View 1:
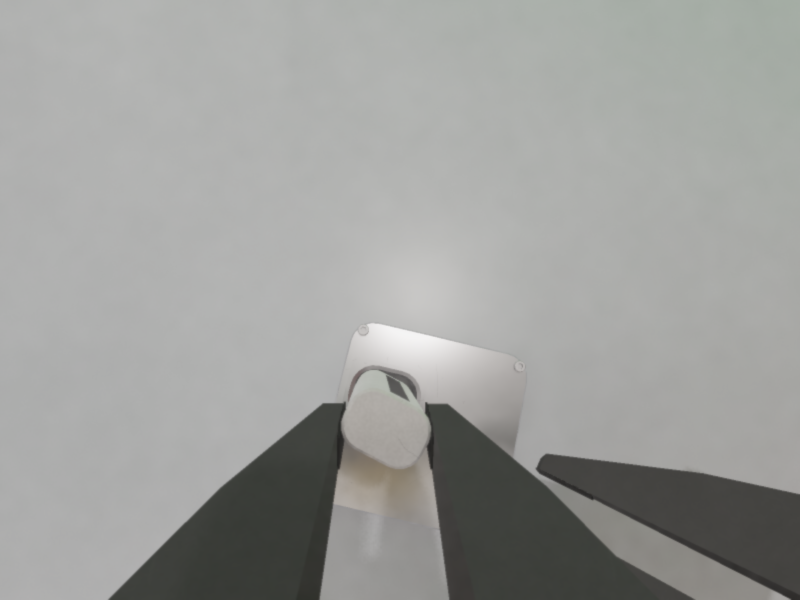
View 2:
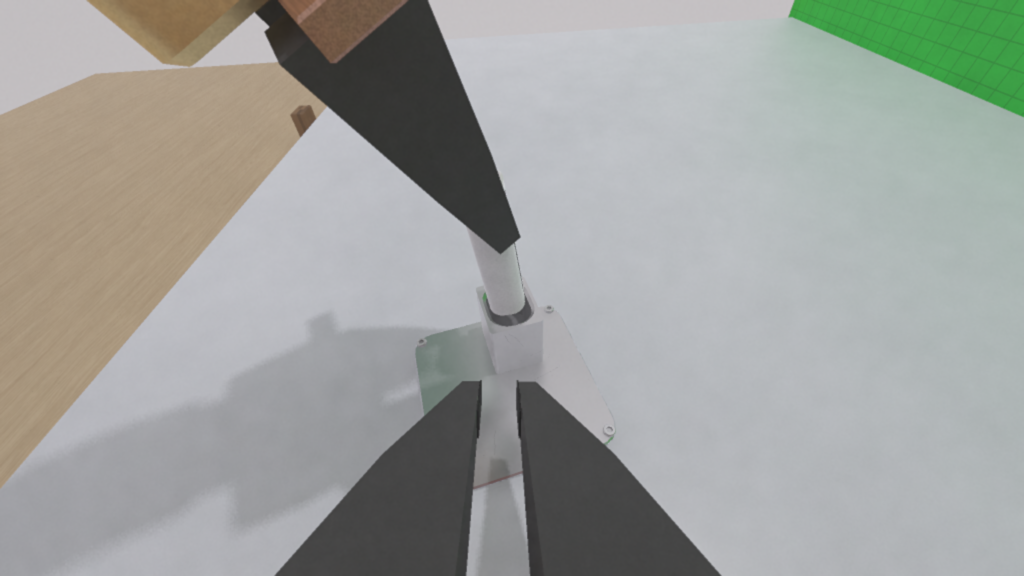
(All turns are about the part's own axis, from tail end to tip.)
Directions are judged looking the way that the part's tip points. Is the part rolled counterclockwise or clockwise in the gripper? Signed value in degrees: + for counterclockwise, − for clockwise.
-27.0

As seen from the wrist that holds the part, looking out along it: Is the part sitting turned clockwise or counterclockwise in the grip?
Clockwise

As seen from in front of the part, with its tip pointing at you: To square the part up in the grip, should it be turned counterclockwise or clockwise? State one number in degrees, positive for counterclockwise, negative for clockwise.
-27.0
